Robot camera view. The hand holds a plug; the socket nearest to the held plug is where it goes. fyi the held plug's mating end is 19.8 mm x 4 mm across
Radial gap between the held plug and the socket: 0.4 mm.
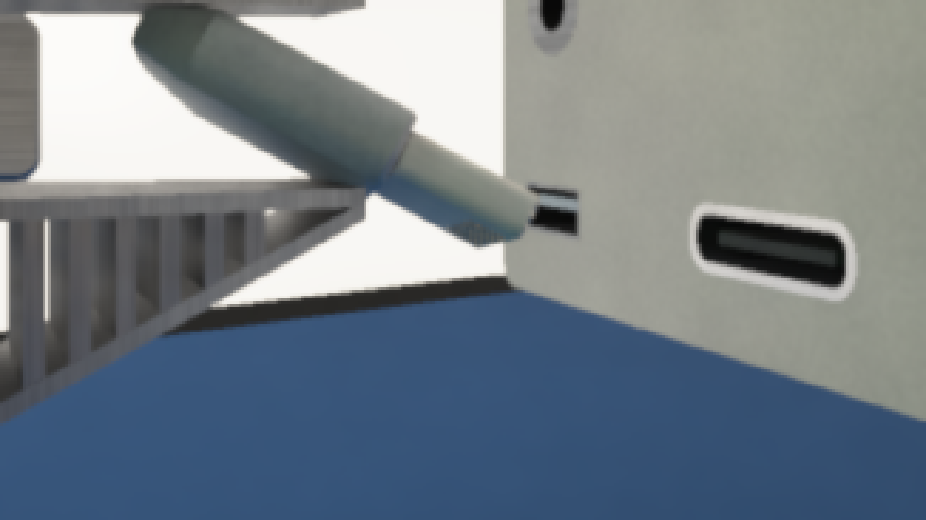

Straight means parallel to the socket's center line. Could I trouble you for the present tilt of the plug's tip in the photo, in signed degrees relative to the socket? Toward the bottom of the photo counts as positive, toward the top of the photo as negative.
+30°

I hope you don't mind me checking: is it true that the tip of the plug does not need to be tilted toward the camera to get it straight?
Yes

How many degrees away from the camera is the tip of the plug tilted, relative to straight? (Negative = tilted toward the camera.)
-17°

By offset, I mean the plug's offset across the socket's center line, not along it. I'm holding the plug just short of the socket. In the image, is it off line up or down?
up

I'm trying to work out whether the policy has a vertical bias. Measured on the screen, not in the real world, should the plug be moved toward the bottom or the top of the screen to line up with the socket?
Bottom
